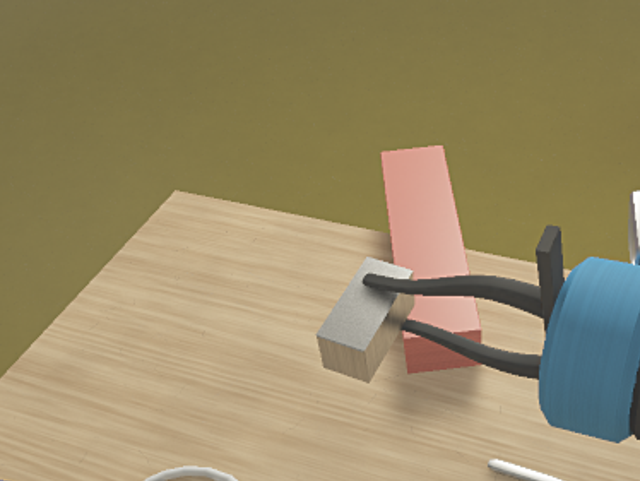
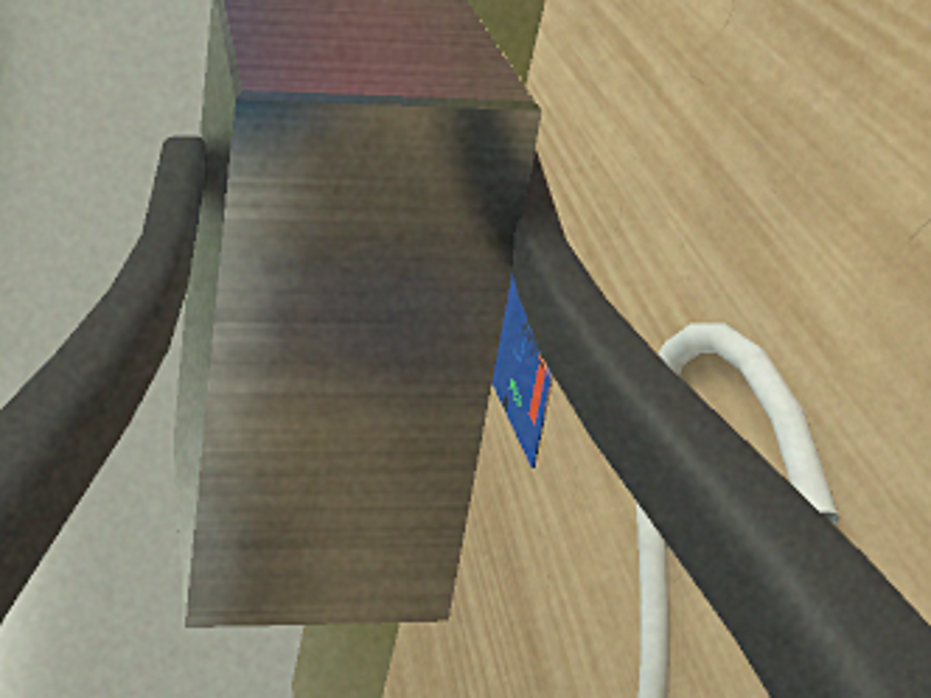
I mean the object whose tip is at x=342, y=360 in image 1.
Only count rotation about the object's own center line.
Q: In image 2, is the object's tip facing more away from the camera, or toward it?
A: away

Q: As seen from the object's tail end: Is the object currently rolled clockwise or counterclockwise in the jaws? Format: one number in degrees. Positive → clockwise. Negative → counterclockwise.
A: -8

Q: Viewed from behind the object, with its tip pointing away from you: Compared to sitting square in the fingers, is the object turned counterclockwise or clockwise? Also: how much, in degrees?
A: 8° counterclockwise

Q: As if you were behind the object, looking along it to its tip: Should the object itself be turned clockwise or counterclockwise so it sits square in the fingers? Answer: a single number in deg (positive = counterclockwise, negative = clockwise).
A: -8
